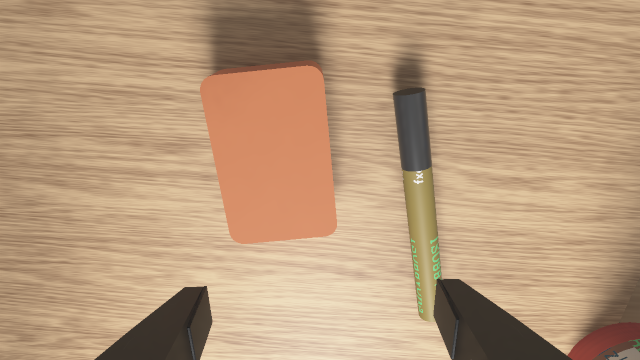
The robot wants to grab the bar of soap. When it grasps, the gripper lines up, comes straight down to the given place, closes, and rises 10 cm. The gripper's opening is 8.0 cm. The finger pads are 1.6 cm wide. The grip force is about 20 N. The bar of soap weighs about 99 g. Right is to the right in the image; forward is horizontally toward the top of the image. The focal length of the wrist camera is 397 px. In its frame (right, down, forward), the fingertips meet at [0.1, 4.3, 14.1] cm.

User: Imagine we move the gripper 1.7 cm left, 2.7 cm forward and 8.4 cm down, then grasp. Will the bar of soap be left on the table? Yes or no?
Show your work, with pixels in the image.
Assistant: Open fingertips: [210, 157] and [362, 153]
Their height above the table: 0.8 cm
Way in: clear.
The fingers overlap it by 1.7 cm from their tips.
Width at the pads: 5.6 cm
Once gripped, the pads press on it head-on.
Weight: about 99 g
Center of mass: [275, 154], 0.2 cm horizontally from the middle of where it's gripped
The pads can hold that.
Answer: No
